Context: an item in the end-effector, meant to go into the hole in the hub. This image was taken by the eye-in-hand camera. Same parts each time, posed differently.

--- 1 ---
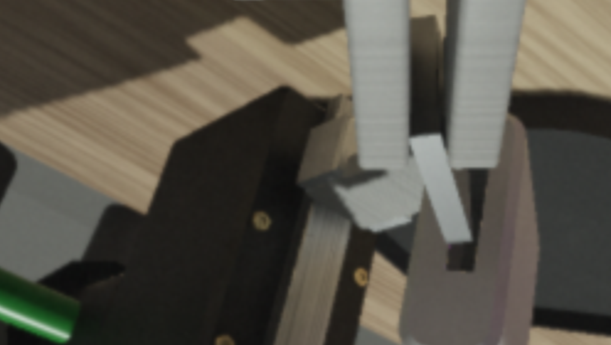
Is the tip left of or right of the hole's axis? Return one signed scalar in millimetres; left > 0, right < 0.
1

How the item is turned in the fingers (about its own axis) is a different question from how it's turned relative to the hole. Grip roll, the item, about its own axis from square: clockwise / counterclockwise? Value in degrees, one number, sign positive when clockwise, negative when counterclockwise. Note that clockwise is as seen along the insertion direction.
0

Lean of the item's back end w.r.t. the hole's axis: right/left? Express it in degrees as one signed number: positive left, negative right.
1
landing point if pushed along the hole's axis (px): (462, 209)
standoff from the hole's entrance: 8 mm

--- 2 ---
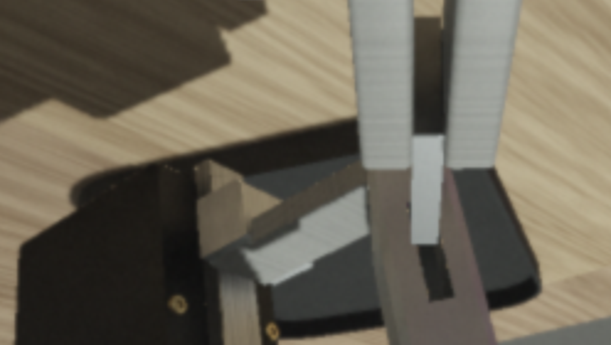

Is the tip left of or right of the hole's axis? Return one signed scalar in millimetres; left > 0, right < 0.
2

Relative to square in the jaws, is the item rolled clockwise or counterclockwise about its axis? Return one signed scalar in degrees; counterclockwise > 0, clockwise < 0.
0

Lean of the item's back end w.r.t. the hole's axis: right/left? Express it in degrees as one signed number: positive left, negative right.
0
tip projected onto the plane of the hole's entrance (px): (421, 246)
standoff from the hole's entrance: 24 mm

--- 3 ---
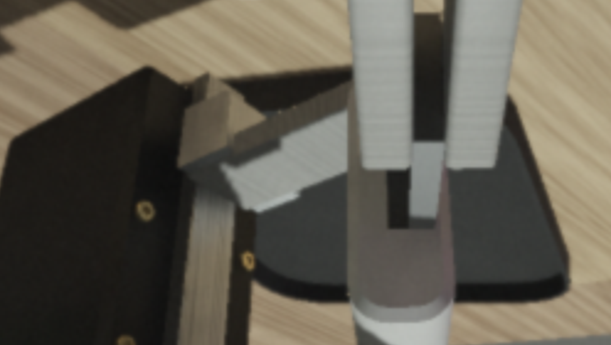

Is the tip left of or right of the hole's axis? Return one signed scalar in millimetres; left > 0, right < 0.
-4

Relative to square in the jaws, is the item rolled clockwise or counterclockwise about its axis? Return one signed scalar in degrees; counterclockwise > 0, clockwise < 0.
0

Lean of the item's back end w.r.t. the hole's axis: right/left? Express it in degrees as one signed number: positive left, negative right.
-1
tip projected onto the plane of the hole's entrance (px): (421, 177)
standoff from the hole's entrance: 1 mm

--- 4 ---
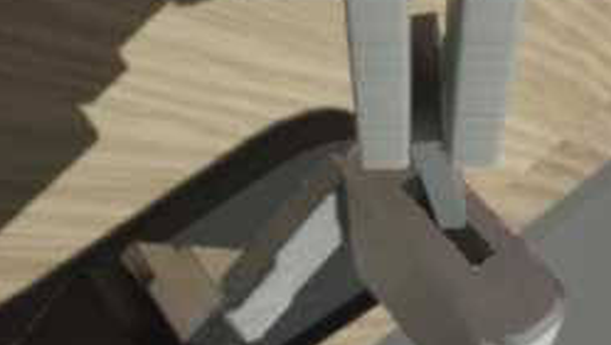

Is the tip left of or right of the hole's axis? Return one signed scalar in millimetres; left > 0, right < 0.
0

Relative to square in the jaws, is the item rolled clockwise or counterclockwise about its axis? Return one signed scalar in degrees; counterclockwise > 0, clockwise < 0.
1

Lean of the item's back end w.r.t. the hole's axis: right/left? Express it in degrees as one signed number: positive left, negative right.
9
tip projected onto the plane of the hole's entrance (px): (448, 203)
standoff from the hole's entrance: 12 mm

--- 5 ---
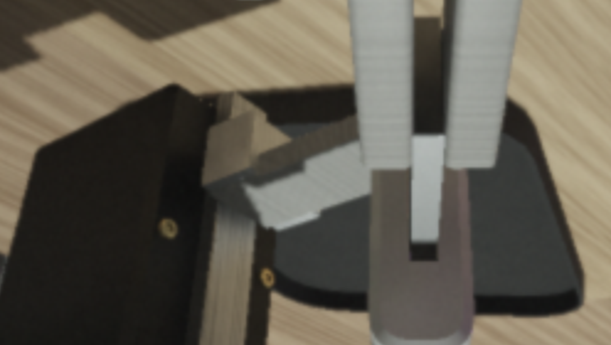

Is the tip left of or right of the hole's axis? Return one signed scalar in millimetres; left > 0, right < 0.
0

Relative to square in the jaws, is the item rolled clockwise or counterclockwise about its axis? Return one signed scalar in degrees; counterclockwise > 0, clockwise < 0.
0

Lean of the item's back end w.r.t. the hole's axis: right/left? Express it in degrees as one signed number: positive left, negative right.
0
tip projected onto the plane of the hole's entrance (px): (422, 205)
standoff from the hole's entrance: 6 mm

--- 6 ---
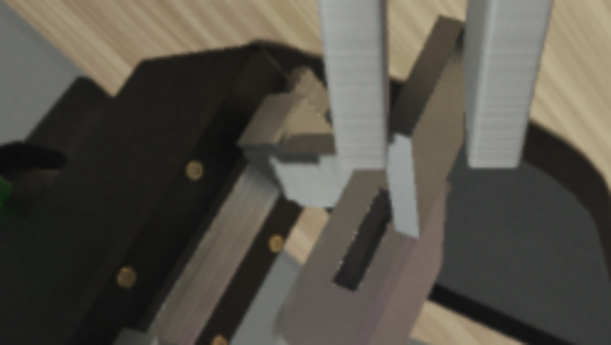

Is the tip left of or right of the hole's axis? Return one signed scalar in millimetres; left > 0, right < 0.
-13

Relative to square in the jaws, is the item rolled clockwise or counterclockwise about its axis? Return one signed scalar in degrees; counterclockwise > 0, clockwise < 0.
-23

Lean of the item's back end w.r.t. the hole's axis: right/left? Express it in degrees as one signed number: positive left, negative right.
2
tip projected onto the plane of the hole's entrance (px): (429, 225)
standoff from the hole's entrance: 18 mm

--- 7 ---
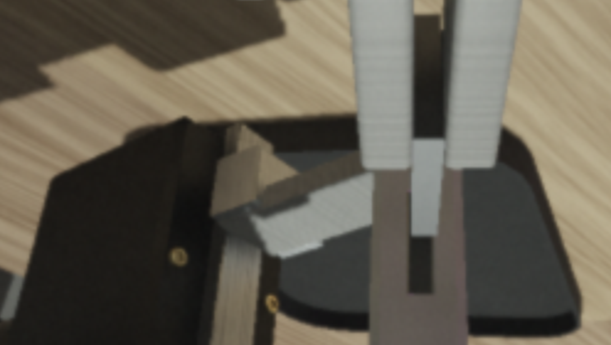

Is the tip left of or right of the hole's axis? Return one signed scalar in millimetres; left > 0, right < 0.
0

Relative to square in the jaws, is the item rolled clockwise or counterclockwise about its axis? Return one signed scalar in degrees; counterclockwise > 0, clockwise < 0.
0

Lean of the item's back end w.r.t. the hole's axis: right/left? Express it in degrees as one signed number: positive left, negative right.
0
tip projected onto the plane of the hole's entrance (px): (421, 227)
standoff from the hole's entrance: 19 mm

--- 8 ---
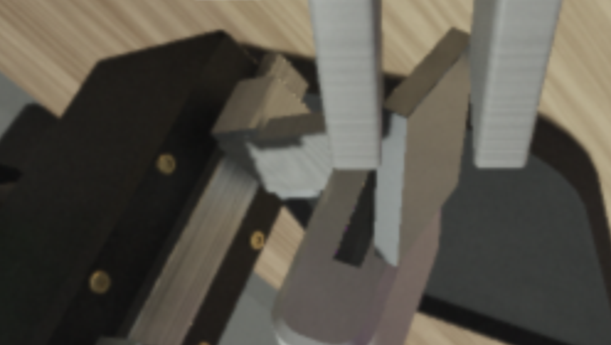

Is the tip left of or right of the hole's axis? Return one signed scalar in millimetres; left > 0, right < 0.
-9

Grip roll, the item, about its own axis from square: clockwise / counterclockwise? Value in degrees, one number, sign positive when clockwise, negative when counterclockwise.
30

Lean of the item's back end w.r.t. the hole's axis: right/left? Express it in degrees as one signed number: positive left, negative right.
-3
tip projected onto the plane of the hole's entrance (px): (416, 225)
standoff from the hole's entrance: 3 mm
